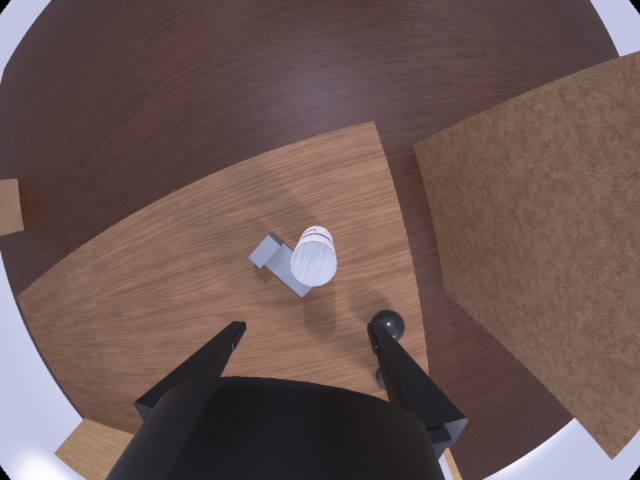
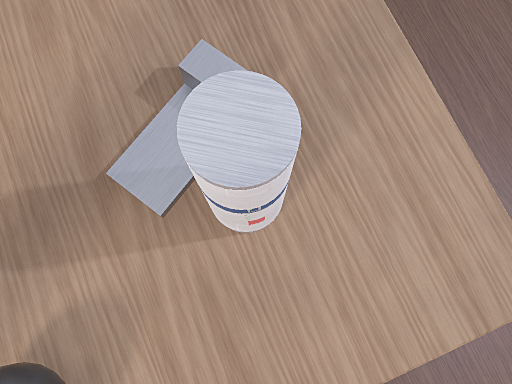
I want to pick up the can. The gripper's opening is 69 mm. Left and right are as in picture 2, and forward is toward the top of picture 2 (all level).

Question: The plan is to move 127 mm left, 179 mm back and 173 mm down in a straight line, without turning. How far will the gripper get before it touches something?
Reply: All the way
